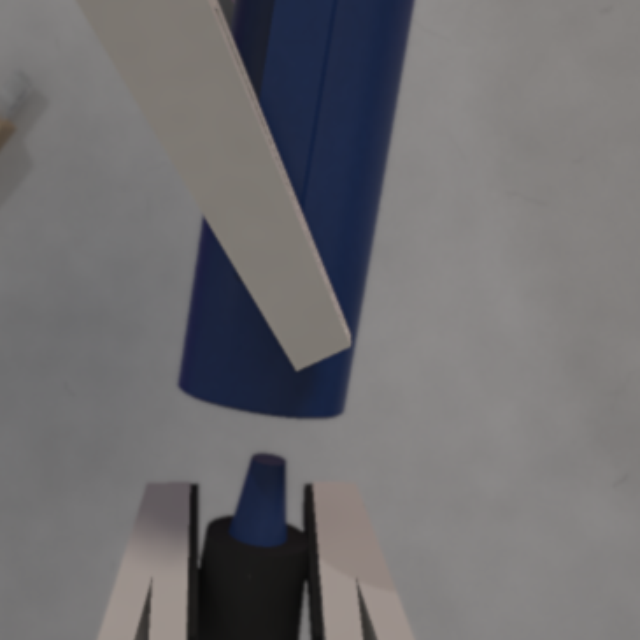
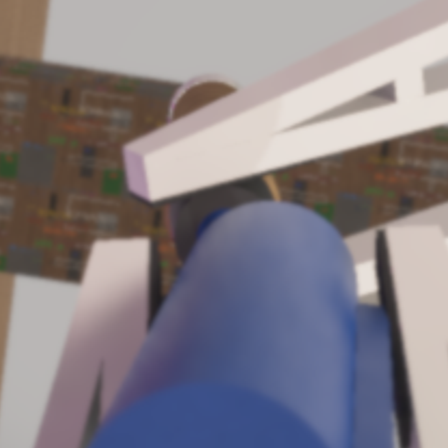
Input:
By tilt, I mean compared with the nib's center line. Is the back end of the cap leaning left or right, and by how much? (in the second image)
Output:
Left, 7°
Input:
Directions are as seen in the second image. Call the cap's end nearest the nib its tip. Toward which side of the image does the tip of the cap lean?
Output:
Right
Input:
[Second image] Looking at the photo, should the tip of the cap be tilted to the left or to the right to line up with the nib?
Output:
To the left.
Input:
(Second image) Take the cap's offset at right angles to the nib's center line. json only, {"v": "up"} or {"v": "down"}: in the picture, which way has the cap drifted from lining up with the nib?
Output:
{"v": "down"}
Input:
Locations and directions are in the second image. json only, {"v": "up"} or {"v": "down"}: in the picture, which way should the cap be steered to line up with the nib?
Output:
{"v": "up"}
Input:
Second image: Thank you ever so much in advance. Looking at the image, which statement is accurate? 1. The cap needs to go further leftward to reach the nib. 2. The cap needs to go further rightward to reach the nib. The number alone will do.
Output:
1
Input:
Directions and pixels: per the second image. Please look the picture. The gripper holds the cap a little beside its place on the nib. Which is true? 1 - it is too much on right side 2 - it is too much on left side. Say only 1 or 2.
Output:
1
